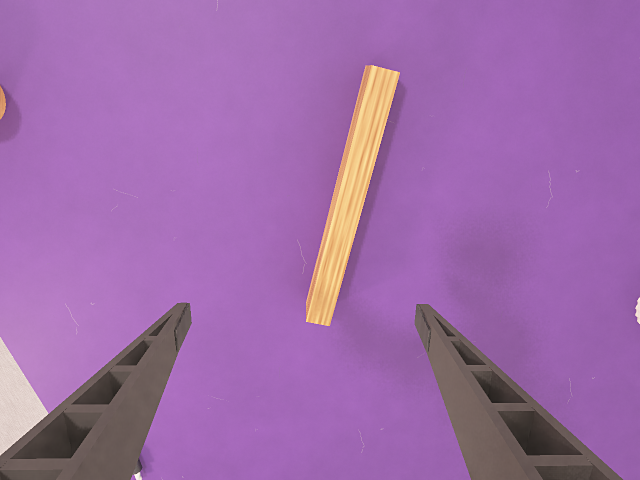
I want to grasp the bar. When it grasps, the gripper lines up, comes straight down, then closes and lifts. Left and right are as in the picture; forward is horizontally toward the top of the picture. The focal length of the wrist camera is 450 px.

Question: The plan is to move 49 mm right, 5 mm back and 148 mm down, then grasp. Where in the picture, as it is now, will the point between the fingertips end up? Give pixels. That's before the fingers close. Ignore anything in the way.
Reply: (378, 206)

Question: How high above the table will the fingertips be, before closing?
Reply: 14 mm

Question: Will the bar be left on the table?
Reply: No.
